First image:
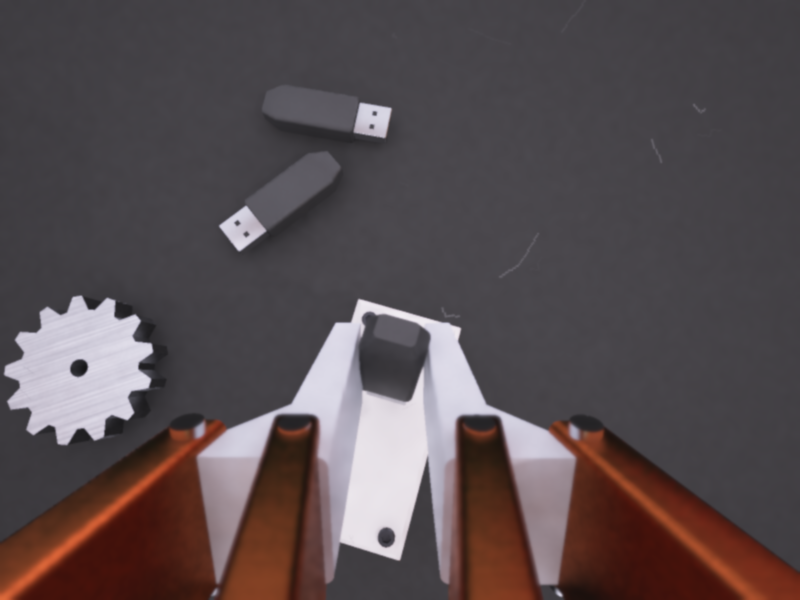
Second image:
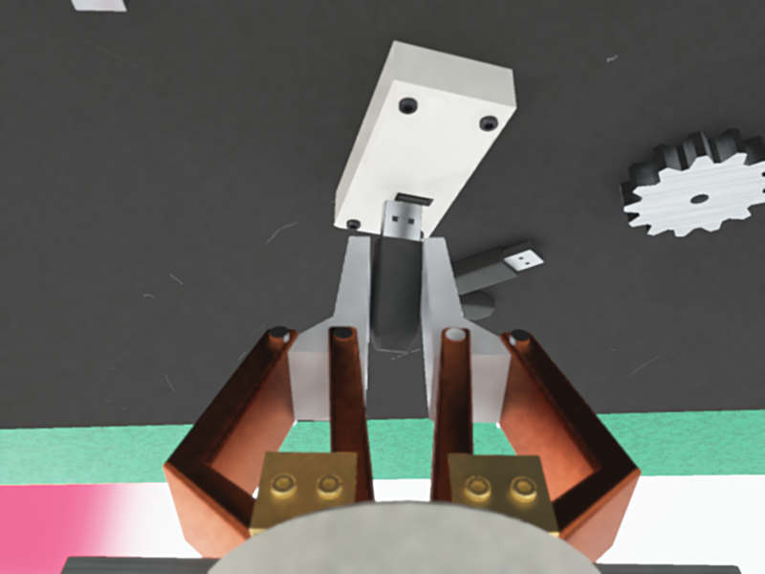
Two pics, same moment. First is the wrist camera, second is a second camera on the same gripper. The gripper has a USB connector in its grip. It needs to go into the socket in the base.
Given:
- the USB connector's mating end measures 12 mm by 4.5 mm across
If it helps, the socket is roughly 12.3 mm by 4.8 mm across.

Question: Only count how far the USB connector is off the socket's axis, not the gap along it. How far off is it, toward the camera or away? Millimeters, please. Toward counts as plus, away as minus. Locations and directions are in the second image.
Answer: +2 mm
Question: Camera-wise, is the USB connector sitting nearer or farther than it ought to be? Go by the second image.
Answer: nearer
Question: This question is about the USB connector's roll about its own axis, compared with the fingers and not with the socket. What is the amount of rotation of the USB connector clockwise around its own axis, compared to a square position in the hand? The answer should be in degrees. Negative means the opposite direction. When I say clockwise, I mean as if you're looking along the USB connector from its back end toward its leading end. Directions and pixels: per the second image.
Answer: +15
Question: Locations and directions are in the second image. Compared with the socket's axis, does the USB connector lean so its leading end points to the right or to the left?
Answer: Right
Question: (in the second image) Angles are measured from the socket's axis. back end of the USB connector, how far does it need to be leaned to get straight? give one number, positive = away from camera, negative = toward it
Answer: -17°
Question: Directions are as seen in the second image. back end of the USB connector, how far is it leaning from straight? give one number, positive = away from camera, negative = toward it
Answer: +17°
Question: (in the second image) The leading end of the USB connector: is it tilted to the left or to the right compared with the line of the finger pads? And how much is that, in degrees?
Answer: Right, 4°
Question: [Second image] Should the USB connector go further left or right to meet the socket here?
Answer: right
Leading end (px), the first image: [387, 393]
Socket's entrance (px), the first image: [375, 385]
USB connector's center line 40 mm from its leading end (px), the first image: [395, 341]
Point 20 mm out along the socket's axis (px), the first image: [371, 386]
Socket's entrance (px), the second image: [413, 199]
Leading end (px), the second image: [402, 204]
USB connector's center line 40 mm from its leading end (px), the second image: [392, 331]
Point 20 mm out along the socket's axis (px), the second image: [414, 254]
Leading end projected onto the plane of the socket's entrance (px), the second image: [402, 195]
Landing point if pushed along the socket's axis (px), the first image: [387, 392]
